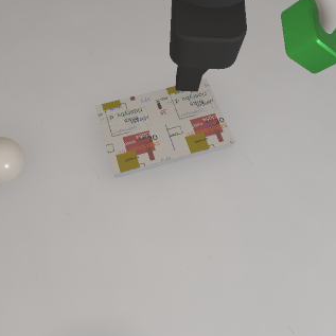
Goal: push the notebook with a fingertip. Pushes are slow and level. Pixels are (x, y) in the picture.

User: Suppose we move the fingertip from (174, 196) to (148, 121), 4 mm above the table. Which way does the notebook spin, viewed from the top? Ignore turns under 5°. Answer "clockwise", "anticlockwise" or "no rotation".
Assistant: clockwise
